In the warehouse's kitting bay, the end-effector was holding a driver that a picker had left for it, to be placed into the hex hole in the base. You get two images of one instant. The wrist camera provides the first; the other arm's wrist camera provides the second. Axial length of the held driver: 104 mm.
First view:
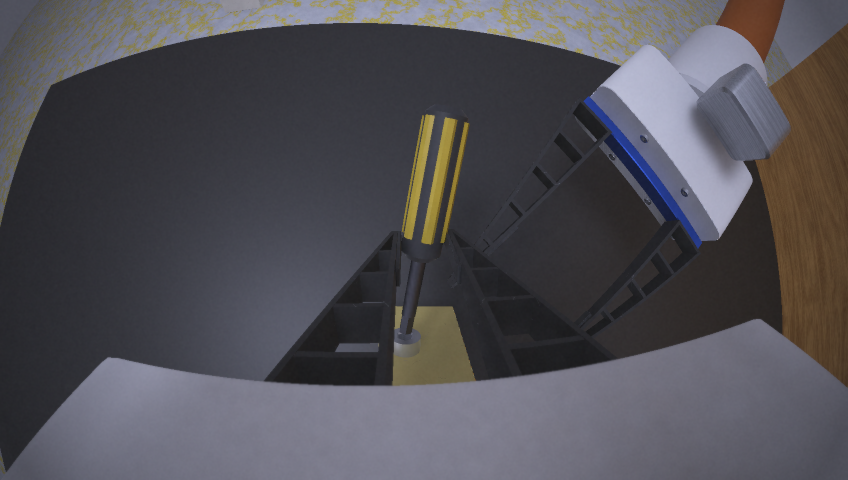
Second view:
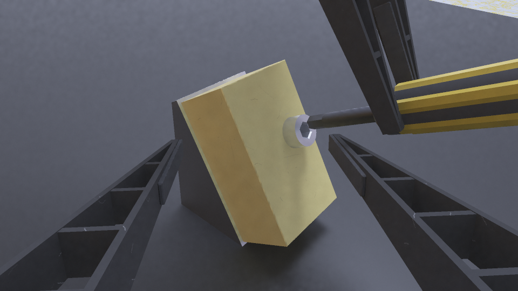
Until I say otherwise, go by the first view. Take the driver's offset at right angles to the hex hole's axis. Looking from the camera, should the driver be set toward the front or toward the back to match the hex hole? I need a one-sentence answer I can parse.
It should be set toward the back.
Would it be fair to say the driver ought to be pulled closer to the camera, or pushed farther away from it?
pushed
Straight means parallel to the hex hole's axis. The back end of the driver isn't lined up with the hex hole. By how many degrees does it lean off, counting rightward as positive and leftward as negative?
+7°
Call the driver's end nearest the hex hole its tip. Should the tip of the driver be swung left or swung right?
It should be swung right.
